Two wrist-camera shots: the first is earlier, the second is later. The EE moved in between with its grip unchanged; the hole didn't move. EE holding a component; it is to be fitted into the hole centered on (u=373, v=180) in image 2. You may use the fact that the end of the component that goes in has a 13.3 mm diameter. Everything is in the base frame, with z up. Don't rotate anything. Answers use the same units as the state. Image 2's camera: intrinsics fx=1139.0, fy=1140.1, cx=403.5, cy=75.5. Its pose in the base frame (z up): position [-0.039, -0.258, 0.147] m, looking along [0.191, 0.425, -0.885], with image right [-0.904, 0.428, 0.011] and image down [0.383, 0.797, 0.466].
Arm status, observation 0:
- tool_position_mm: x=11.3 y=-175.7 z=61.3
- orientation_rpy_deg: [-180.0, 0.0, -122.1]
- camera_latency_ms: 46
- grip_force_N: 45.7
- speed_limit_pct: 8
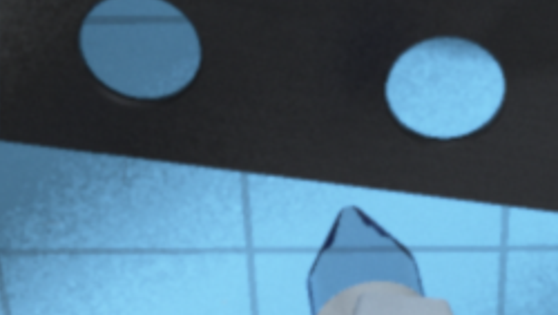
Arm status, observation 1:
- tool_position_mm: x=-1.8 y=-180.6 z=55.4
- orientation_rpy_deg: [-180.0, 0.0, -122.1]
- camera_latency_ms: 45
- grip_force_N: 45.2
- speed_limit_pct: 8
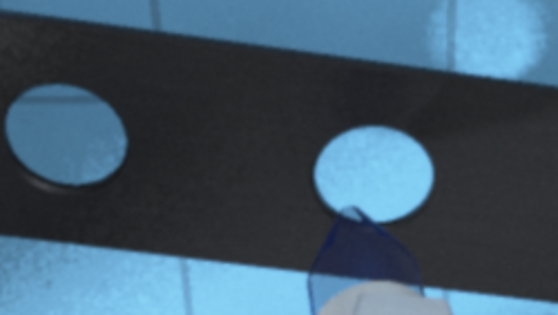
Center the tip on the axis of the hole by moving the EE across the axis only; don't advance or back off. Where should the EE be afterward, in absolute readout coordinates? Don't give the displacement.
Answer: x=-4.1 y=-178.8 z=55.4
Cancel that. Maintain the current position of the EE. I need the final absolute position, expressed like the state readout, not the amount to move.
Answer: x=-1.8 y=-180.6 z=55.4
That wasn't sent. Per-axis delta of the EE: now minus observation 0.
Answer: x=-13.1 y=-4.9 z=-5.9
